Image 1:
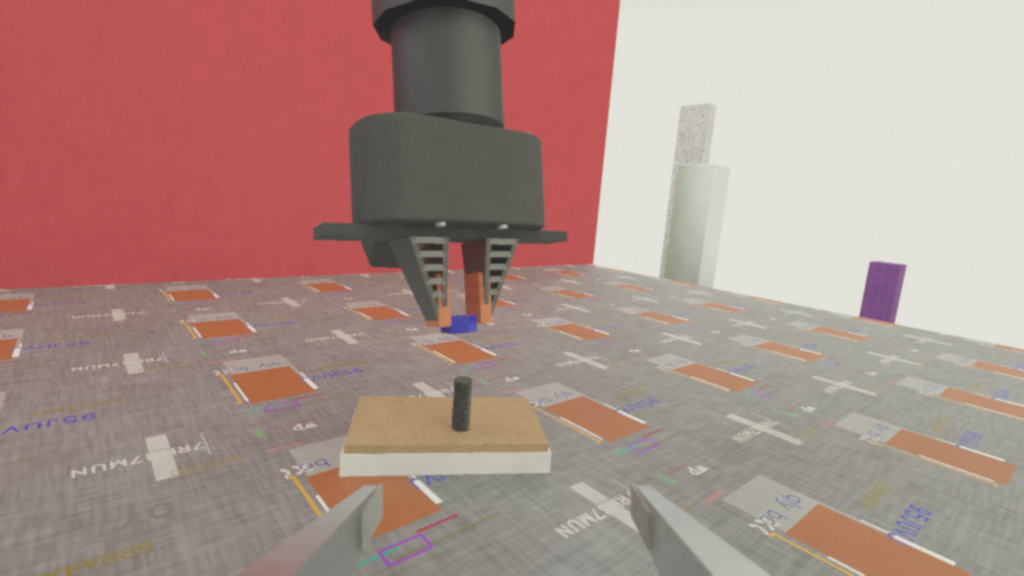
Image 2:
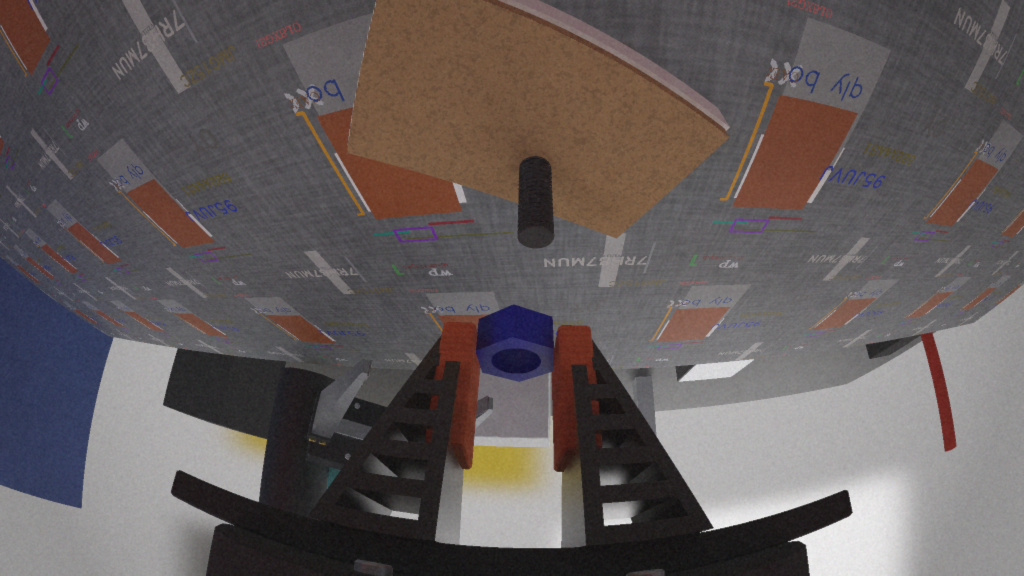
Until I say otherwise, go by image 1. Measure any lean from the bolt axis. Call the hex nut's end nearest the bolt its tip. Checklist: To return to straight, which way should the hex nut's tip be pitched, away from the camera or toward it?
The tip should be pitched 11° away from the camera.

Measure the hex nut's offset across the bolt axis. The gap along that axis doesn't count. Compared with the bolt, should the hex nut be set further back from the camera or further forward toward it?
Further back

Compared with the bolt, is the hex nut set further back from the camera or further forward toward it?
Further forward

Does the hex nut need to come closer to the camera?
No.

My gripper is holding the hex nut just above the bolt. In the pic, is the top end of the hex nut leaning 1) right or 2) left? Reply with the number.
2

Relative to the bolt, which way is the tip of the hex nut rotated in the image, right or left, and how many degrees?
Right, 6 degrees

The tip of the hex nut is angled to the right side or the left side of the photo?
It is angled to the right side.

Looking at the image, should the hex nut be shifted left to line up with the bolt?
No
